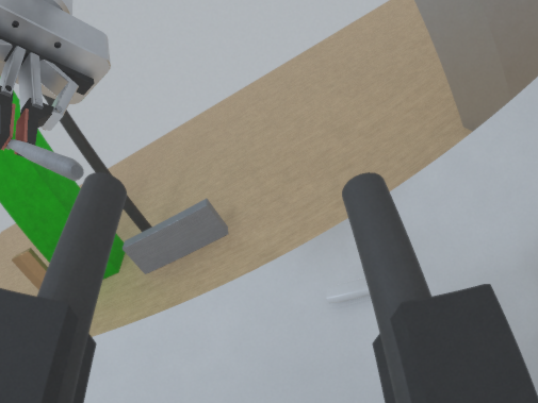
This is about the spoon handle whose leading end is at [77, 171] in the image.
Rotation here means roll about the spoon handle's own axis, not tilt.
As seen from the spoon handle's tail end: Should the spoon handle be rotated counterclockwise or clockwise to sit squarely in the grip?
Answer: Clockwise
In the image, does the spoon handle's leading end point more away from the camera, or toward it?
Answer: Toward
